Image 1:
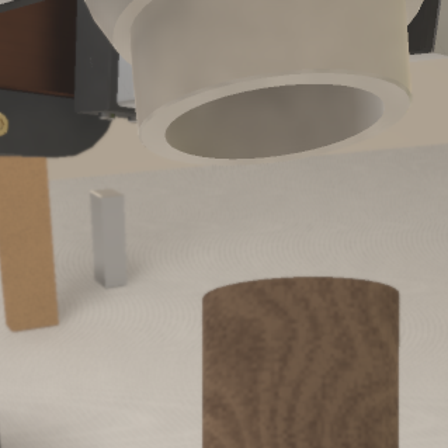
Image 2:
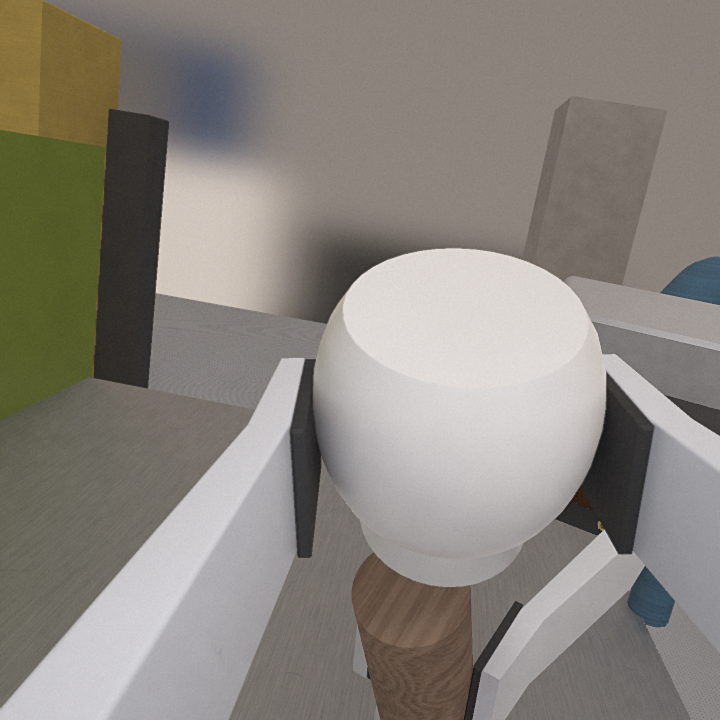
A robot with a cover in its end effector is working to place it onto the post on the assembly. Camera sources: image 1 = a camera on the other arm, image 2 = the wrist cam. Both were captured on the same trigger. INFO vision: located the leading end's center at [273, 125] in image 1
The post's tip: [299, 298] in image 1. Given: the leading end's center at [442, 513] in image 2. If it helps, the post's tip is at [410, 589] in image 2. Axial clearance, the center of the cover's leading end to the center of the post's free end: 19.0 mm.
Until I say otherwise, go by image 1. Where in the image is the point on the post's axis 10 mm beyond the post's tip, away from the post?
[300, 220]

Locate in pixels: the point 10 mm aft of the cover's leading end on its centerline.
[266, 39]

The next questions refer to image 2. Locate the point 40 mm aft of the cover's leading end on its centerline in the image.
[458, 355]

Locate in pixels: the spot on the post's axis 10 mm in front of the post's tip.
[406, 562]

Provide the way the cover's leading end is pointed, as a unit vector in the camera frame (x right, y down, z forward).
[0.01, 0.78, 0.63]

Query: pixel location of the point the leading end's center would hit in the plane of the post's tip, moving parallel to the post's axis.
[445, 568]

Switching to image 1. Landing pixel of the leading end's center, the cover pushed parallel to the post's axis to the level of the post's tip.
[272, 284]

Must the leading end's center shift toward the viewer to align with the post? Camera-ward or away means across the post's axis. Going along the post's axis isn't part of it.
no

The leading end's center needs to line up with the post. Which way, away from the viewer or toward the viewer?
away

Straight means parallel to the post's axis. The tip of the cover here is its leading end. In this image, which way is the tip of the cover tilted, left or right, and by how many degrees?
Right, 5 degrees

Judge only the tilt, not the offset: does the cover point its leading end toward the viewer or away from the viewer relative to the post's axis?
away

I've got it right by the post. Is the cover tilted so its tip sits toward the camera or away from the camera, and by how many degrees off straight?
Tip away from the camera, 4°

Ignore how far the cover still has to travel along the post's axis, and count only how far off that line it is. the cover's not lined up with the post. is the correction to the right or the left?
to the right

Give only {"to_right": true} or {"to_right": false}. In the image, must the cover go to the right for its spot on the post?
{"to_right": true}
